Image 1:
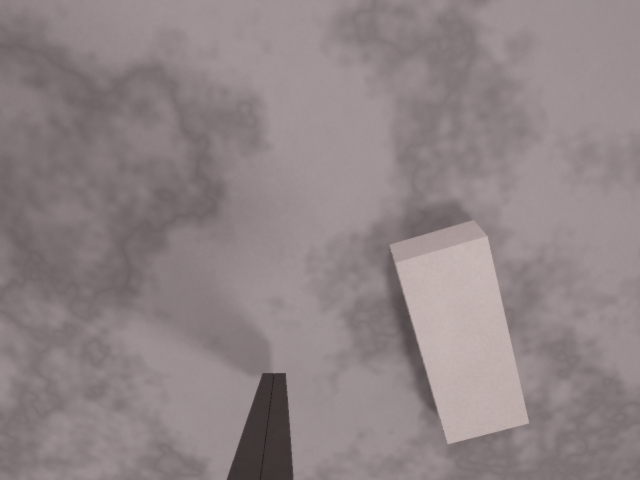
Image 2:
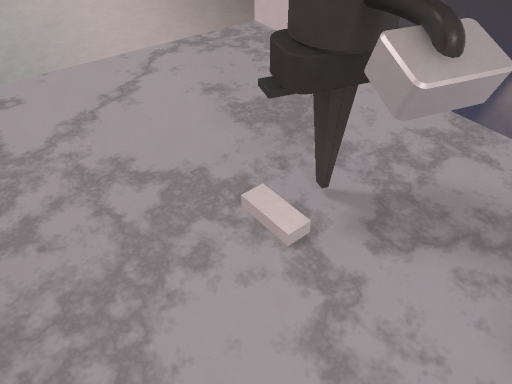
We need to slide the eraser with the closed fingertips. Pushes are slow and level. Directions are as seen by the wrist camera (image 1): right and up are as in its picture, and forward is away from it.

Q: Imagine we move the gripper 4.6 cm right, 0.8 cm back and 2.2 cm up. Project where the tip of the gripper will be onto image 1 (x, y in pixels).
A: (438, 313)

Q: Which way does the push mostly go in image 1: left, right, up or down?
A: right

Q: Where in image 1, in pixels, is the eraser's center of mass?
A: (460, 335)

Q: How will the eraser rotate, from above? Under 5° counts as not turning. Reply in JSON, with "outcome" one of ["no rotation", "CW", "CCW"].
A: {"outcome": "CW"}

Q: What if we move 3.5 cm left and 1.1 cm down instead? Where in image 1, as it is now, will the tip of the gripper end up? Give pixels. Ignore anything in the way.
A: (153, 423)

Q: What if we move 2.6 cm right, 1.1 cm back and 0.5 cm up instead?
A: (369, 378)

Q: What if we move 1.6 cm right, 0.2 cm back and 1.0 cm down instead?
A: (328, 422)
